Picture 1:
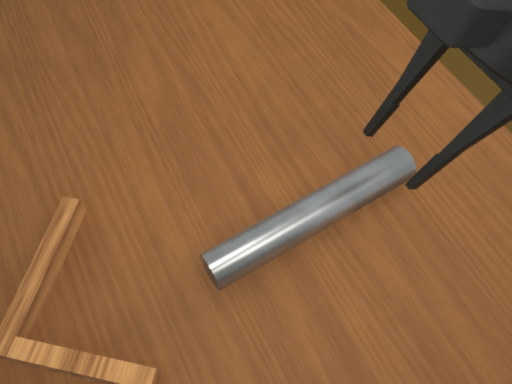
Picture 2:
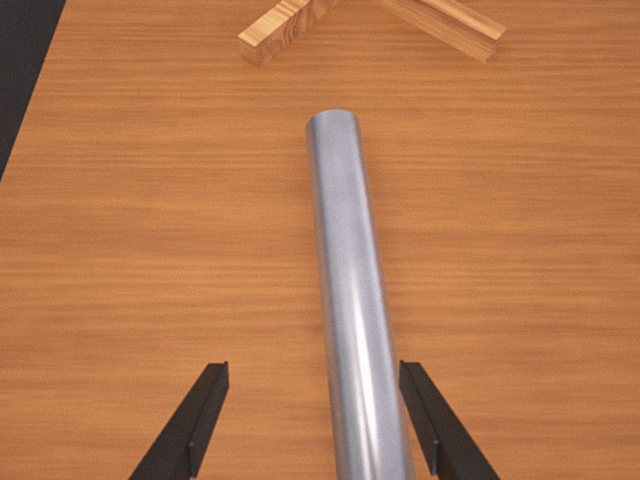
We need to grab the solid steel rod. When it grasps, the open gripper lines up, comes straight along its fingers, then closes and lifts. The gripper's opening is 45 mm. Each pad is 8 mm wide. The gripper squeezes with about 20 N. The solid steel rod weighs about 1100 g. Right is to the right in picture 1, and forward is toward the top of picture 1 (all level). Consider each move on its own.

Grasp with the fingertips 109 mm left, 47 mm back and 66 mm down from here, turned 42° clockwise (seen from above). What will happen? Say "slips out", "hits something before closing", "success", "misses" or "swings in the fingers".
hits something before closing

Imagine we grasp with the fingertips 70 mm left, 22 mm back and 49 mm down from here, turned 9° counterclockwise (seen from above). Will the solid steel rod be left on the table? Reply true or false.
true
